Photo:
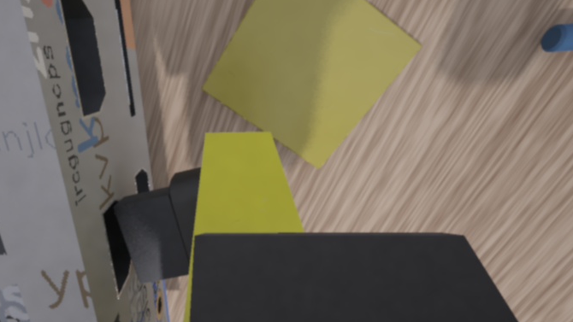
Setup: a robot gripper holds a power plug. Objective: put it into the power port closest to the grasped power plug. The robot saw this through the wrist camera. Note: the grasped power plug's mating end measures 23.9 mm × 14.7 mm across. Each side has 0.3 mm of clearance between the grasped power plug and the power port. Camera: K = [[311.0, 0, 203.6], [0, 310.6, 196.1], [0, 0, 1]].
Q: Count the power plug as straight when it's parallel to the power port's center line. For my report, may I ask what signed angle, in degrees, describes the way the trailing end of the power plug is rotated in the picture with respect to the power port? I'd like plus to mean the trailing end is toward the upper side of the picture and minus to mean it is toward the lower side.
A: +10°

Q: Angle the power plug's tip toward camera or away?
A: toward

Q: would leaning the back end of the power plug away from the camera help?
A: yes

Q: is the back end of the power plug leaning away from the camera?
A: no

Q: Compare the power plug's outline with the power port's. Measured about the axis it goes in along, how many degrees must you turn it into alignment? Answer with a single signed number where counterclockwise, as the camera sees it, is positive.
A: +4 degrees

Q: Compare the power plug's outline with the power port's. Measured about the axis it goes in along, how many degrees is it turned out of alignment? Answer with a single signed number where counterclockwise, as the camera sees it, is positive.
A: -4 degrees

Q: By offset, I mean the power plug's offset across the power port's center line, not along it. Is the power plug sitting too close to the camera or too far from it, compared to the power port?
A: Too far

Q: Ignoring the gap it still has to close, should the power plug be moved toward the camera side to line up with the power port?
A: Yes

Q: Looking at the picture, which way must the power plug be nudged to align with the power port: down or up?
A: Down
